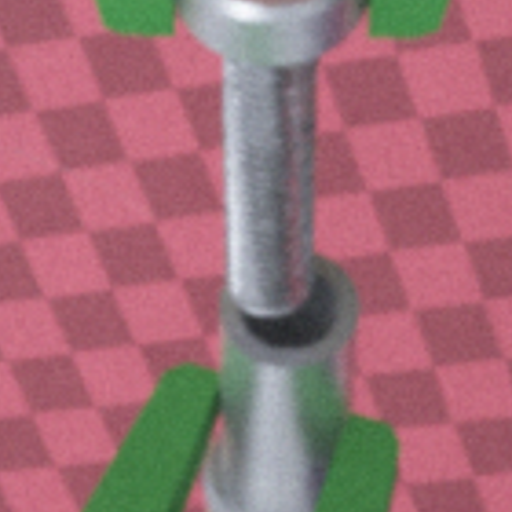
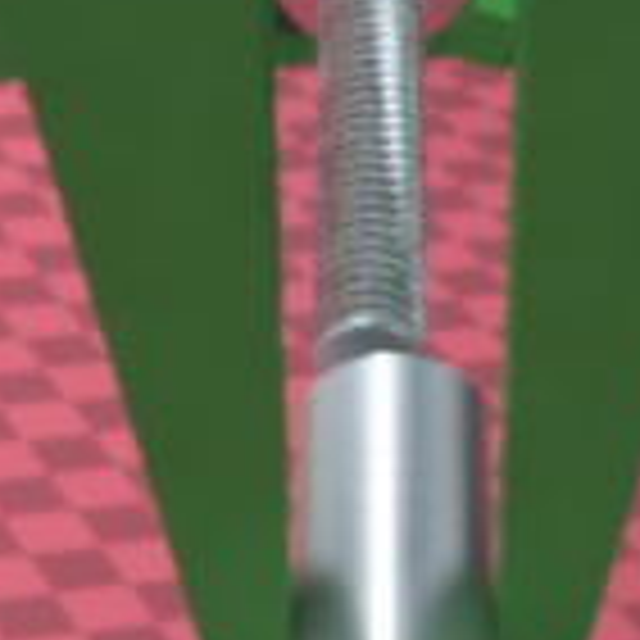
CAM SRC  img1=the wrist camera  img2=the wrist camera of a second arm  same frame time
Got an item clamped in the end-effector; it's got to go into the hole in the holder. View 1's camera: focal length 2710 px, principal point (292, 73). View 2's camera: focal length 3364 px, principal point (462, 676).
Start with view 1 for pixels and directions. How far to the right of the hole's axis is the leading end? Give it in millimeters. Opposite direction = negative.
-1

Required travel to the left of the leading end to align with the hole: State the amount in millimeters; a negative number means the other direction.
-1

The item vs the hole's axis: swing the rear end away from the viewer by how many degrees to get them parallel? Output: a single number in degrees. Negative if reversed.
0
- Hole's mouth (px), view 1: (289, 306)
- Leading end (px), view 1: (269, 281)
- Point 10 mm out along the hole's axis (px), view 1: (290, 227)
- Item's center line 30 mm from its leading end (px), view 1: (271, 11)
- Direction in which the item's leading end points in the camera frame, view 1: [-0.01, 0.59, 0.81]
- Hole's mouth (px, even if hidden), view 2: (394, 424)
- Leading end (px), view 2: (369, 365)
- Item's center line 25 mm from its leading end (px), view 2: (371, 53)
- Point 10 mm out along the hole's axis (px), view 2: (394, 289)
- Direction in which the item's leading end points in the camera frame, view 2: [0.01, 0.76, -0.65]
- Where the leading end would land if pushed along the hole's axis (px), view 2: (368, 415)
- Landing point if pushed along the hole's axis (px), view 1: (268, 309)
